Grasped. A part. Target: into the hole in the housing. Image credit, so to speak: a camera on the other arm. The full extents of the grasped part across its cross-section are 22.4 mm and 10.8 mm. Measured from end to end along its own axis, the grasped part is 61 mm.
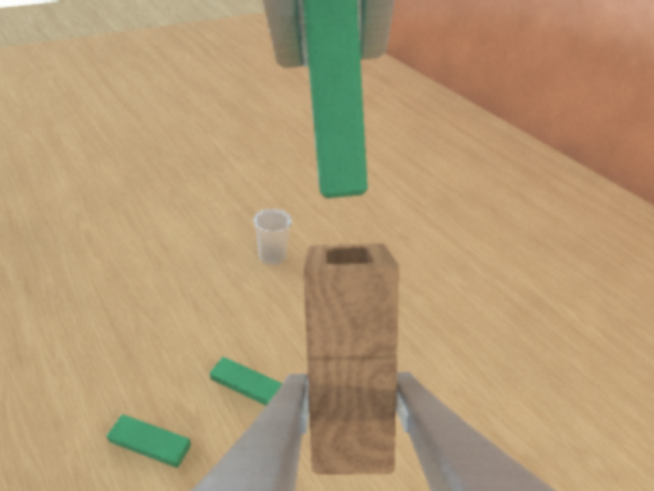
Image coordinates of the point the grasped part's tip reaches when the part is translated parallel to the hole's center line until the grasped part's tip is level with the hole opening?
(343, 257)

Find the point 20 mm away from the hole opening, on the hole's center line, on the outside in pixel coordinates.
(347, 173)

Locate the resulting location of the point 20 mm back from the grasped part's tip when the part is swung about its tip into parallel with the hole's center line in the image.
(340, 103)

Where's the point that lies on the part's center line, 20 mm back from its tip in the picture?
(335, 104)

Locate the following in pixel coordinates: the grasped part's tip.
(342, 194)

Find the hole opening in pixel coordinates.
(348, 254)

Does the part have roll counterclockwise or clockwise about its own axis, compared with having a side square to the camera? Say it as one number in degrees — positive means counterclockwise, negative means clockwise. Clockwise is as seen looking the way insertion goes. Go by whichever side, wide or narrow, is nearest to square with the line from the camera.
3.0

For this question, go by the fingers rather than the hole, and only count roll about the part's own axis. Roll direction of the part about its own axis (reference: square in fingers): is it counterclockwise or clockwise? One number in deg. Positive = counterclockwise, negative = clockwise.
0.0

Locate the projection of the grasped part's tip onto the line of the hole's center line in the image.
(347, 193)

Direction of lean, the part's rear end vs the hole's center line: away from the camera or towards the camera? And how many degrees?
0.0°

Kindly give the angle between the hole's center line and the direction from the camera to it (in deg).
79.4

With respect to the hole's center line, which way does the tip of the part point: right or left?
right

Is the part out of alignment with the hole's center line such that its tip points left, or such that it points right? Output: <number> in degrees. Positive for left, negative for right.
-3.4
